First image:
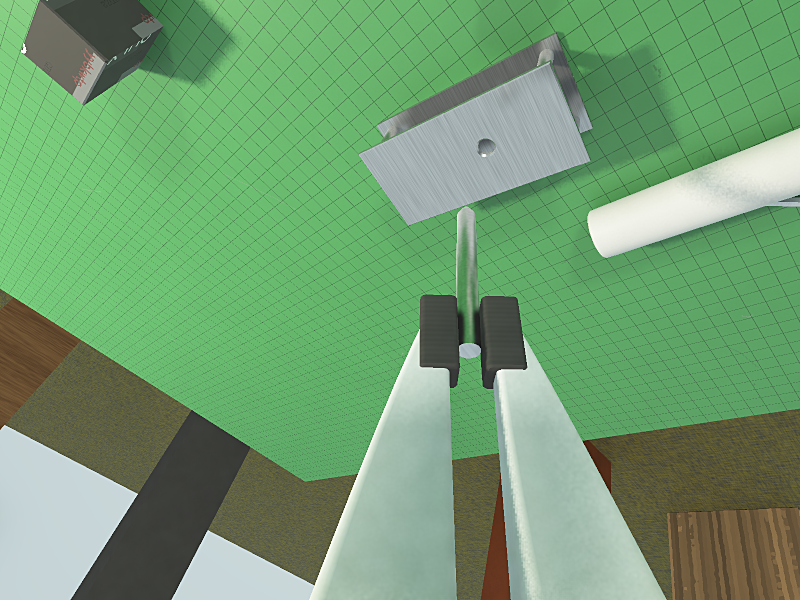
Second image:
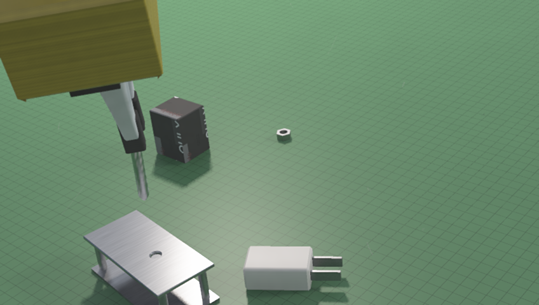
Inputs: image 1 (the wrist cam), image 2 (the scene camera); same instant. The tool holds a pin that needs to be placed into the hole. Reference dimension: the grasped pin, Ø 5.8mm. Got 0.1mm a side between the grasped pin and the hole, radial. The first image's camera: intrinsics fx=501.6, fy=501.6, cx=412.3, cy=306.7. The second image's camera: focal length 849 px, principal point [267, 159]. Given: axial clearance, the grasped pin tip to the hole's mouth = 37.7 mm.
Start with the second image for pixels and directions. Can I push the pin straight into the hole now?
No. Swing the pin's back end 12° away from the viewer, pivoting on its tip. Then slide it straight in.
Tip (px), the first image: [466, 209]
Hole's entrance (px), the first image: [485, 147]
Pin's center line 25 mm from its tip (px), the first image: [467, 262]
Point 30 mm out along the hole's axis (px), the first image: [470, 195]
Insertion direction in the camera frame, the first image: [0.26, -0.72, 0.64]
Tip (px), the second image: [144, 198]
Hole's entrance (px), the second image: [155, 254]
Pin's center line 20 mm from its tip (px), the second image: [139, 171]
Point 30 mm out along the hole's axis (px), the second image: [146, 210]
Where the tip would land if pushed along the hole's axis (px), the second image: [155, 254]
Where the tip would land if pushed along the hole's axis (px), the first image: [486, 147]
